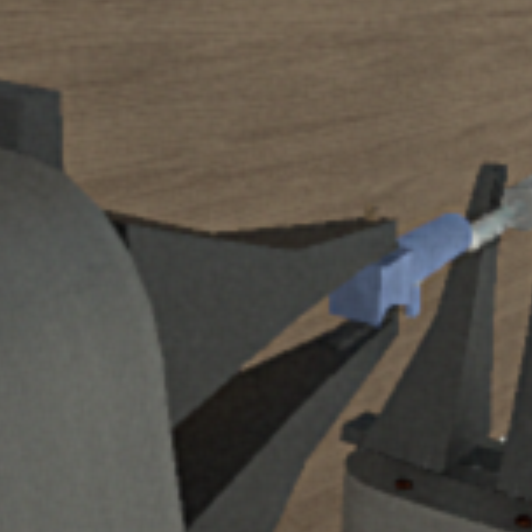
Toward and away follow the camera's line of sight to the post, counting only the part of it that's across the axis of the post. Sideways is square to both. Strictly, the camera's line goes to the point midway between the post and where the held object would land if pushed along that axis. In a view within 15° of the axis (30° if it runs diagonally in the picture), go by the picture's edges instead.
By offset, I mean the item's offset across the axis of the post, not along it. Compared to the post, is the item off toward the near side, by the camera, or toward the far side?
Toward the far side, 1.5 mm.
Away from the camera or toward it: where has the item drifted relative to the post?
Away from it
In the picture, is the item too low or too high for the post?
It's too high in the picture.
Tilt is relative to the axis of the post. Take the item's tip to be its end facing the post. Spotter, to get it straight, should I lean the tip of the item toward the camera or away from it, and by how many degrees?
Toward the camera, 2°
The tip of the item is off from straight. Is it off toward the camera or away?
away
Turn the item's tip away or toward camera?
toward
